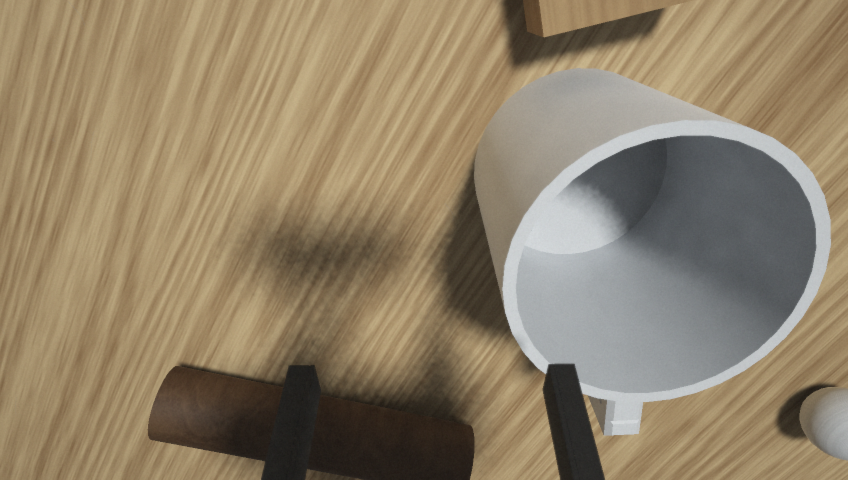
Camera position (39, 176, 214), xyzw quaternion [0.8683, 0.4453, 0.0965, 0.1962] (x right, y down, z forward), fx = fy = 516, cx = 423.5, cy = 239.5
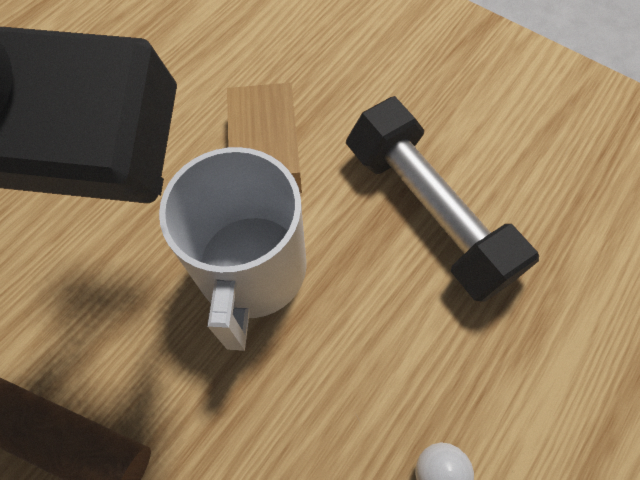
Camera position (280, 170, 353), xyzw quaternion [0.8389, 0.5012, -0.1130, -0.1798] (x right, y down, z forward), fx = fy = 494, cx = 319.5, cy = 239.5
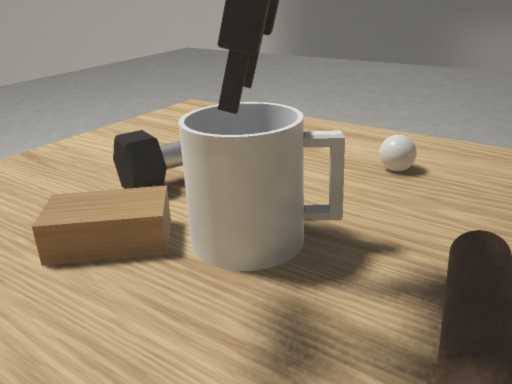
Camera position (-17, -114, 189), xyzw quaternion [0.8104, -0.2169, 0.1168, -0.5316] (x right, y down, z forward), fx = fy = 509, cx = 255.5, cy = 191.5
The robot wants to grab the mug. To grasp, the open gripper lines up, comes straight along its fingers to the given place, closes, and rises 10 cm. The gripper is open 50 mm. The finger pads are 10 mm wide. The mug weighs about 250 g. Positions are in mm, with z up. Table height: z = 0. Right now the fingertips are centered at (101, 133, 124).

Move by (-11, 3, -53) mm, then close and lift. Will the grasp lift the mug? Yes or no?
No

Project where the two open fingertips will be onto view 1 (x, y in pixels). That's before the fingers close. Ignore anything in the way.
(336, 234) and (500, 232)

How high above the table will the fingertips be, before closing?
70 mm
